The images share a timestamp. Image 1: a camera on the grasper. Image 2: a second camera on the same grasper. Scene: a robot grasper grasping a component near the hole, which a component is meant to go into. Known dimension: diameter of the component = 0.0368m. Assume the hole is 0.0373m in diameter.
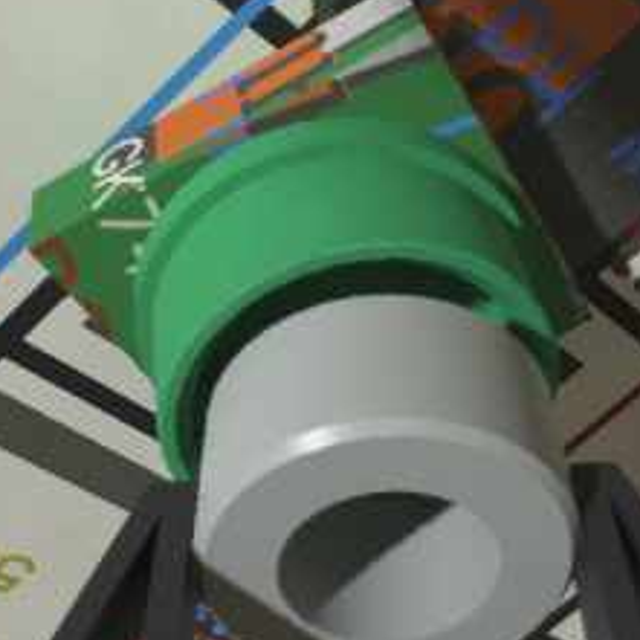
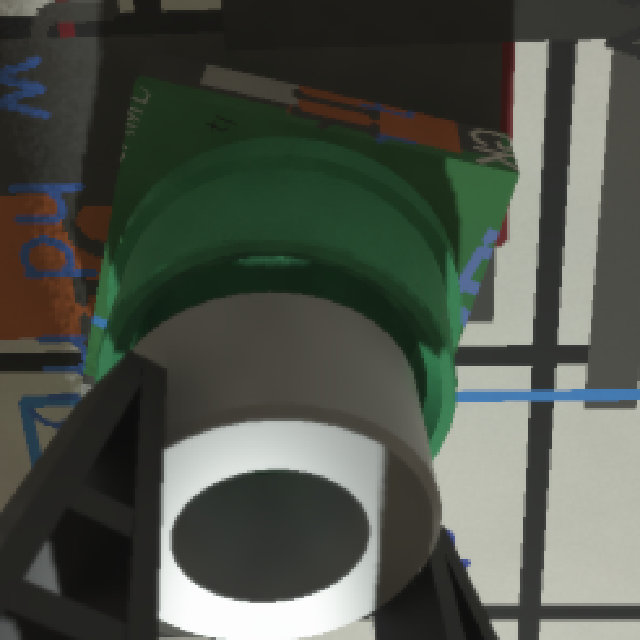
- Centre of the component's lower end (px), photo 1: (381, 431)
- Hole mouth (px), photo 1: (365, 410)
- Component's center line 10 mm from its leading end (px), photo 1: (385, 503)
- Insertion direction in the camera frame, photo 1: [-0.22, -0.51, 0.83]
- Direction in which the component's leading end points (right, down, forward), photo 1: [-0.07, -0.52, 0.85]
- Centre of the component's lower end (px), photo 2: (264, 413)
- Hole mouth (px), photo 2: (275, 394)
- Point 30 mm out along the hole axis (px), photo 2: (254, 593)
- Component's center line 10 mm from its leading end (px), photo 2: (267, 479)
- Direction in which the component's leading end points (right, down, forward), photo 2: [-0.07, -0.52, 0.85]
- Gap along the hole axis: 3.9 mm
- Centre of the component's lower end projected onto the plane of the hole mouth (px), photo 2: (266, 392)
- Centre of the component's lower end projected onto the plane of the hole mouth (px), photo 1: (374, 405)
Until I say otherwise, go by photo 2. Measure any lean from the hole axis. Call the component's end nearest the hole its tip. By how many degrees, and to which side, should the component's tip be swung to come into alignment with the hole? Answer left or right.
6.9 degrees, right
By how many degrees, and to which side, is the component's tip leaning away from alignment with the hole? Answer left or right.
6.9 degrees, left
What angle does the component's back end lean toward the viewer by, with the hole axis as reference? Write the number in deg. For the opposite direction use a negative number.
-4.9
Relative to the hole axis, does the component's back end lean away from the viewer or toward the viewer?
Away
